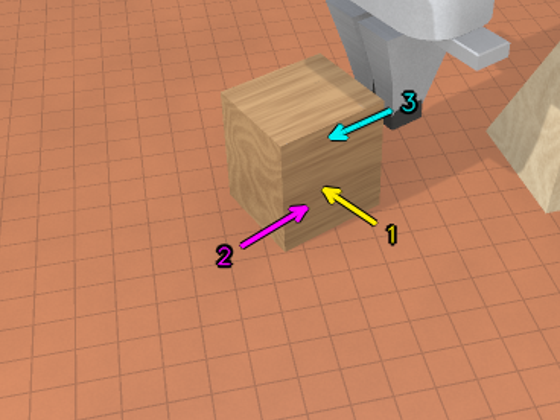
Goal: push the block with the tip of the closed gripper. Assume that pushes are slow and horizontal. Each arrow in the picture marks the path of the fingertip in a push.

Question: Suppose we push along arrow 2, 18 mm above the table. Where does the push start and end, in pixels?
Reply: From (242, 245) to (304, 208)

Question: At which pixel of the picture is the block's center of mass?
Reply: (303, 150)

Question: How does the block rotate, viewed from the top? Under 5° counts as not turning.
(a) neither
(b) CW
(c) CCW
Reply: c
